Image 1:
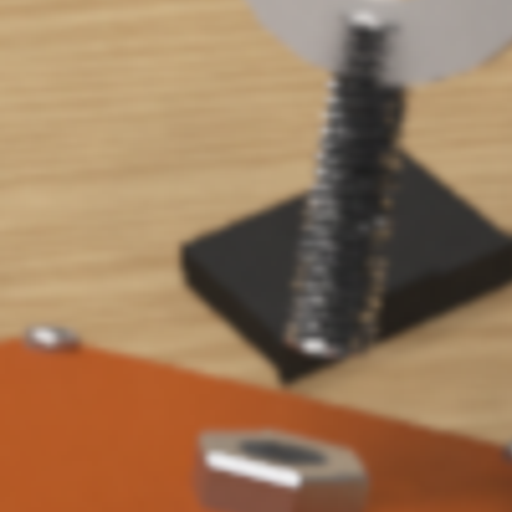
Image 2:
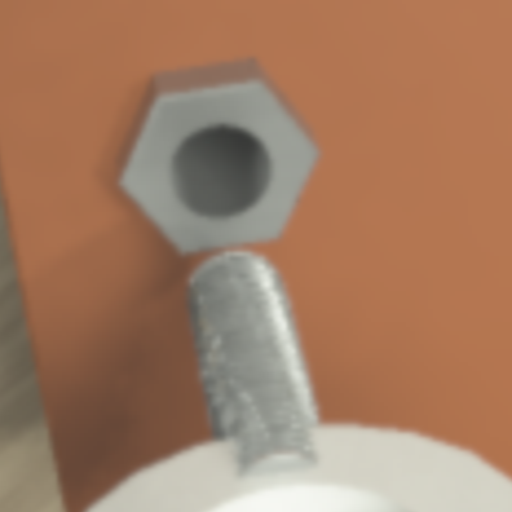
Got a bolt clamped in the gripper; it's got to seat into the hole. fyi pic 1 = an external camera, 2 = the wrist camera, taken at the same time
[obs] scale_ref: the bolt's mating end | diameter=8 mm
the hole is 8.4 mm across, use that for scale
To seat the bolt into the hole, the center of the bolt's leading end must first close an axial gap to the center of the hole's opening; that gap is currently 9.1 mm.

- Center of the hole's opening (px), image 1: (283, 453)
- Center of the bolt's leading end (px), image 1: (328, 346)
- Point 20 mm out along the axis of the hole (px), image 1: (317, 233)
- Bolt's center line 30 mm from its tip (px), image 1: (380, 14)
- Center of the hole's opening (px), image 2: (220, 172)
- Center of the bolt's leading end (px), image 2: (235, 292)
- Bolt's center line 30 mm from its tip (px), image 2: (282, 503)
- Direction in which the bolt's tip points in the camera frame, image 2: [-0.14, -0.61, 0.78]
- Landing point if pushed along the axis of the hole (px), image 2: (223, 238)
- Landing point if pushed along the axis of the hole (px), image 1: (313, 443)
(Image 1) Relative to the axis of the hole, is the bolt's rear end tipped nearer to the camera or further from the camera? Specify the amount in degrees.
0°
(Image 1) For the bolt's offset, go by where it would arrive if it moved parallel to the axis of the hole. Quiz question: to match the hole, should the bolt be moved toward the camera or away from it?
Toward it
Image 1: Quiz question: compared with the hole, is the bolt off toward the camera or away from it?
Away from it
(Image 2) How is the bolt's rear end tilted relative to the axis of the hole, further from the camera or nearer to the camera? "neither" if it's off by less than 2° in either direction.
neither
